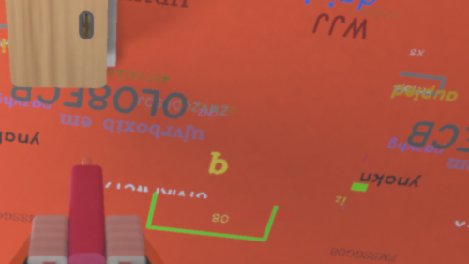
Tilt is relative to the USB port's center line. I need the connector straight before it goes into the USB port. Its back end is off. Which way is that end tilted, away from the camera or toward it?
Toward the camera.
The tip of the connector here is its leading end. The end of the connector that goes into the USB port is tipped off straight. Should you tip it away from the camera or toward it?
toward
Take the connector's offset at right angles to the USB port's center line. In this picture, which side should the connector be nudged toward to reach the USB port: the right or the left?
It should be nudged toward the left.
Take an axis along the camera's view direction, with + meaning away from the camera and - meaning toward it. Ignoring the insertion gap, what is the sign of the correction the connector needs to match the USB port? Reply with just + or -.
-
